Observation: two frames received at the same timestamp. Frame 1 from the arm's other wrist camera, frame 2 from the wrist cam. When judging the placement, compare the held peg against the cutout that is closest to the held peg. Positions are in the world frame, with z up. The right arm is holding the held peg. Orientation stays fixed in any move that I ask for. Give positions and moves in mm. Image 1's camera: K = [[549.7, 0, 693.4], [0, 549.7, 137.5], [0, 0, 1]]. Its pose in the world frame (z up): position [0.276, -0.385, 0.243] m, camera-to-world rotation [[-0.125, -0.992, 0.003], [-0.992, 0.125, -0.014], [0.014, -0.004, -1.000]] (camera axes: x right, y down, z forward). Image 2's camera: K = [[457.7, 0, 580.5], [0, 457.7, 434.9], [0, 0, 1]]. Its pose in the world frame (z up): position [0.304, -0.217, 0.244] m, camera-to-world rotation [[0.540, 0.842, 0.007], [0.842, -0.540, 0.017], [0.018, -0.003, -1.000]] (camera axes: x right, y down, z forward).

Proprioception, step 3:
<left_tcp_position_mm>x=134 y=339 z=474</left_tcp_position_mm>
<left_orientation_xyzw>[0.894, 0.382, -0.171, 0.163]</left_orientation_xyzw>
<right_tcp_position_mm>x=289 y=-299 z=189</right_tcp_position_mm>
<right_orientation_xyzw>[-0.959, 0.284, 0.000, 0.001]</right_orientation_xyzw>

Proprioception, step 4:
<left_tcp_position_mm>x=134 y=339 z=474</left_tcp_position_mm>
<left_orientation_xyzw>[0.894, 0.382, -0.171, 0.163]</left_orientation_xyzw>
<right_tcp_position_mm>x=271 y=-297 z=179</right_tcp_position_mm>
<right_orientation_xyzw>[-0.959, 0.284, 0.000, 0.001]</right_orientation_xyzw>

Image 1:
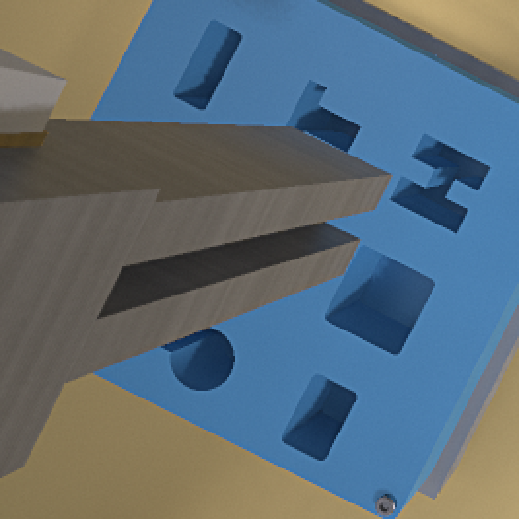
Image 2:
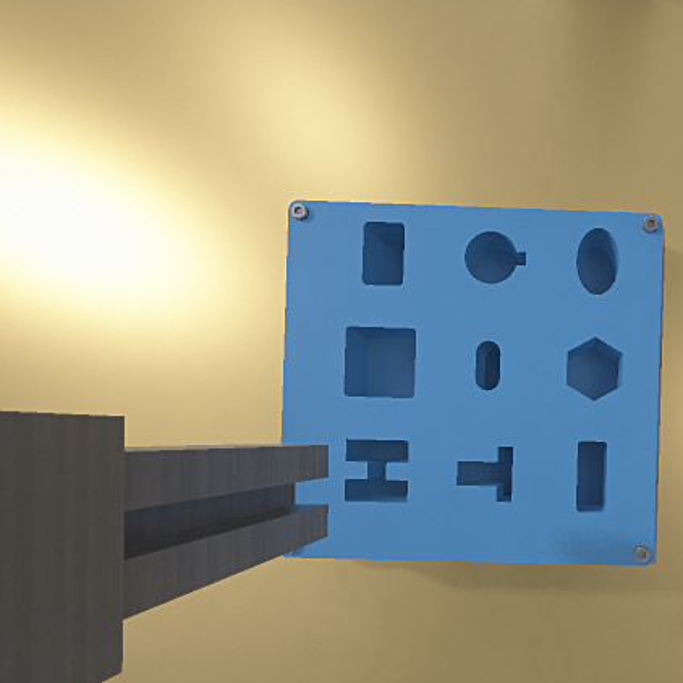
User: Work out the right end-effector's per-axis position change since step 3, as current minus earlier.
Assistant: x=-18 y=2 z=-10
